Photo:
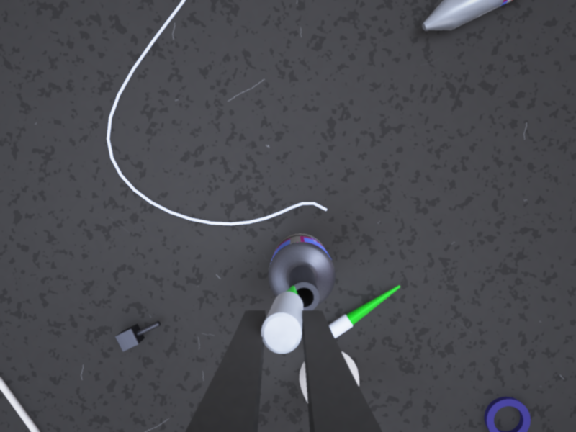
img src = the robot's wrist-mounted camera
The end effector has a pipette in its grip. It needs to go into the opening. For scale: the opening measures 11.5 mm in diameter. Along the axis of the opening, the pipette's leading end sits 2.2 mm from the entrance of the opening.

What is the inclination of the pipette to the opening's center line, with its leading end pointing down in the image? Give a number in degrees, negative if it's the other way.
5

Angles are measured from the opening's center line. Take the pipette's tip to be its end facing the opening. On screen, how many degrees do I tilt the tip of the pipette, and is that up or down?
5°, up

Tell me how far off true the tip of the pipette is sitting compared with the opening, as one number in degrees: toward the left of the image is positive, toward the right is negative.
-2°

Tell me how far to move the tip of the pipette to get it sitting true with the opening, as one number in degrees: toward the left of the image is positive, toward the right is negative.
2°

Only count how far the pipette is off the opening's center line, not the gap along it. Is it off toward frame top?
Yes

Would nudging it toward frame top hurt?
Yes
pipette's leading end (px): [293, 287]
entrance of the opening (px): [303, 297]
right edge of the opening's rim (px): [314, 297]
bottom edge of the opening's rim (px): [303, 307]
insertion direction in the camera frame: [0.03, -0.04, 1.00]
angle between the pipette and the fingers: 18 degrees
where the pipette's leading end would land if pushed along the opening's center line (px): [293, 286]
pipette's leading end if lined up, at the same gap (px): [303, 298]
